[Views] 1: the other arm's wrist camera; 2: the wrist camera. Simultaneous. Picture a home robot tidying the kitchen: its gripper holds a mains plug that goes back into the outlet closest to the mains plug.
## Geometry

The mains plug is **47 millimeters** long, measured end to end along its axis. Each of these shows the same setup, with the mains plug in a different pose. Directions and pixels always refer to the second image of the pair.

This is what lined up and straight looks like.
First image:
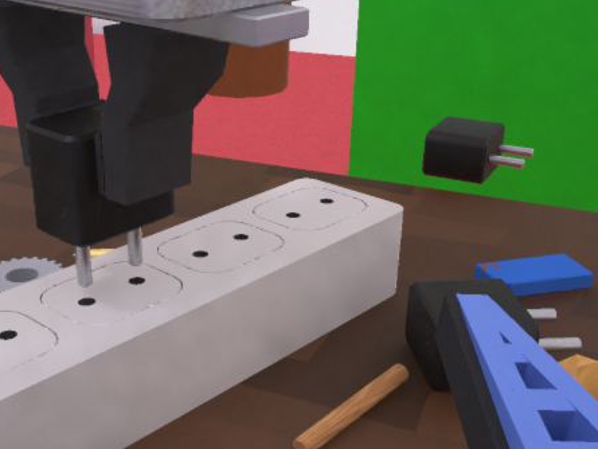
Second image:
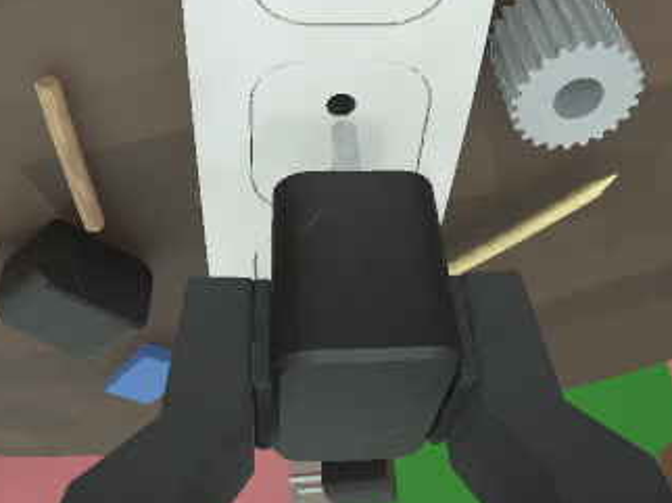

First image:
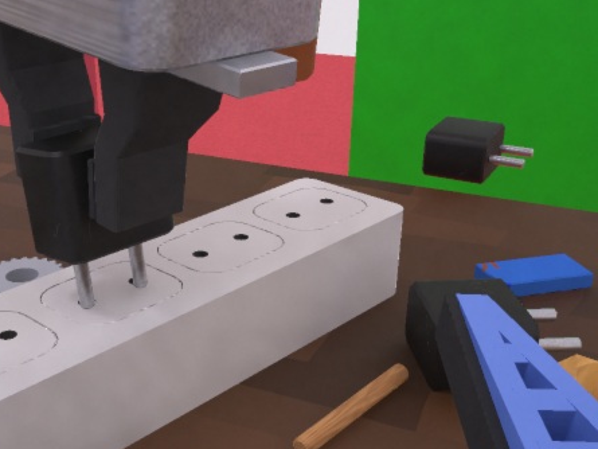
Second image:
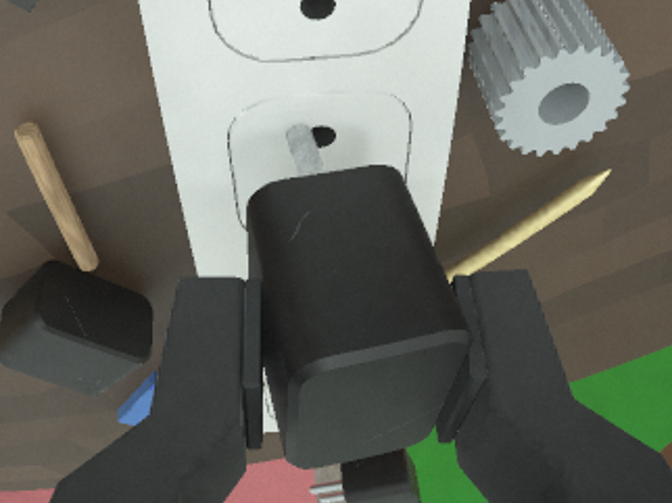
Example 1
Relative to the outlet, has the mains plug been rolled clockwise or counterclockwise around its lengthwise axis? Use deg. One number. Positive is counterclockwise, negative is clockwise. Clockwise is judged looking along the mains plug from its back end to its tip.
-3
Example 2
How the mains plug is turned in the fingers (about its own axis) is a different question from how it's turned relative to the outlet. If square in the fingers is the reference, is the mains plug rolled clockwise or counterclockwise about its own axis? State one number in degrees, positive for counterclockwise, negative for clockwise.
0
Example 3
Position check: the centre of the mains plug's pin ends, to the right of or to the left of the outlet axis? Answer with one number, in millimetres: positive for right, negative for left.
-4
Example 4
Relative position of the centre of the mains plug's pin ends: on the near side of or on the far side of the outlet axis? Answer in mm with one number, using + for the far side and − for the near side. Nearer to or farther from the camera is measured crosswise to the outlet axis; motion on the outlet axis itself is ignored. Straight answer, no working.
-3
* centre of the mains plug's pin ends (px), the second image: (296, 170)
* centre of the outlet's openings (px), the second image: (321, 174)

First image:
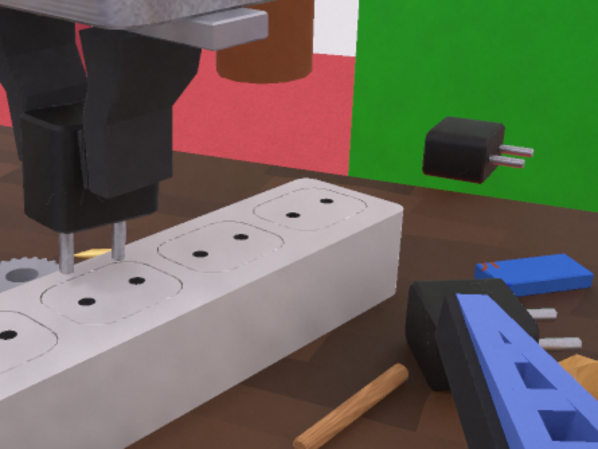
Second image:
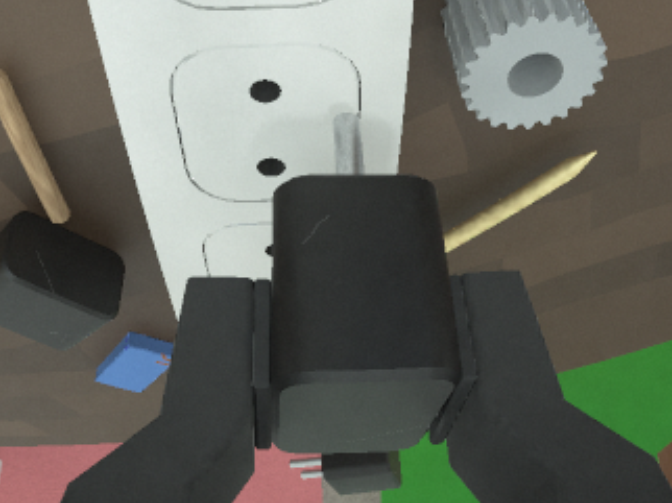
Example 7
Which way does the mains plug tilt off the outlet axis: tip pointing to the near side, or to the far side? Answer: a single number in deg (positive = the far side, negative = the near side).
-4
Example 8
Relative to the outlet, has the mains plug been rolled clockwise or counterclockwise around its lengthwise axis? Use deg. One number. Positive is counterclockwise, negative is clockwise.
-3
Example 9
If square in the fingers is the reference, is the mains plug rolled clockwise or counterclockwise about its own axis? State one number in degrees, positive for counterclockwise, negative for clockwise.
0
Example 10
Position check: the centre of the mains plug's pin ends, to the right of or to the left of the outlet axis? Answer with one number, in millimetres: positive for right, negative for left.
12
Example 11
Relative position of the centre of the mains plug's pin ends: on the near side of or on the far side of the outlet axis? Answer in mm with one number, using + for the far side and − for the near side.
3
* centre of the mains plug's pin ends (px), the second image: (341, 154)
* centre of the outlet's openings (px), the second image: (268, 131)

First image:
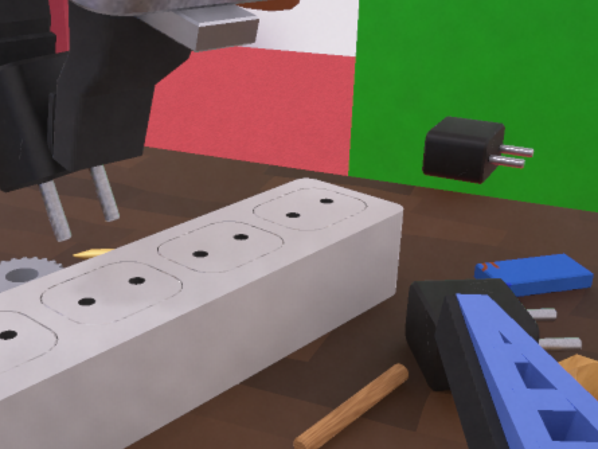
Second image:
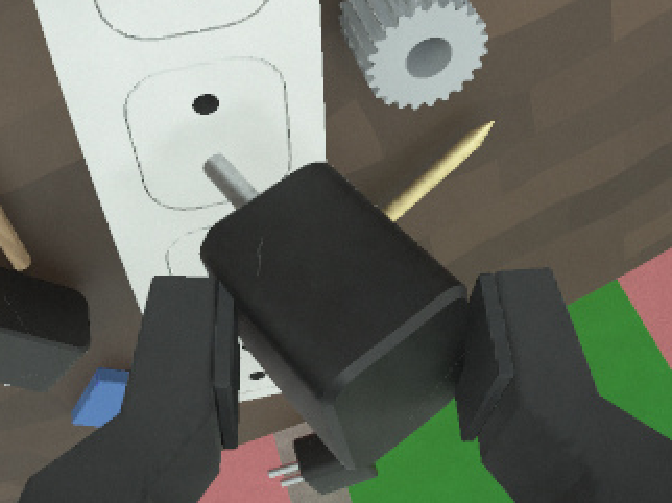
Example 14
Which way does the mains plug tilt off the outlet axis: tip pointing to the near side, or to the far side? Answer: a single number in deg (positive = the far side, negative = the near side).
1
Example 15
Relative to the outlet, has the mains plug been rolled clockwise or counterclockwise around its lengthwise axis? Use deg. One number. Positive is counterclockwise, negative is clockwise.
7
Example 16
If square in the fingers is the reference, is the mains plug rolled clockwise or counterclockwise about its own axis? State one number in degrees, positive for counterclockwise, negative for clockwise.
13
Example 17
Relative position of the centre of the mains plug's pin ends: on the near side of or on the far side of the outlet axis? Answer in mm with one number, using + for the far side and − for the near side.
-6
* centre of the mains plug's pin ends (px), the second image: (226, 198)
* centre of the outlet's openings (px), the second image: (212, 139)
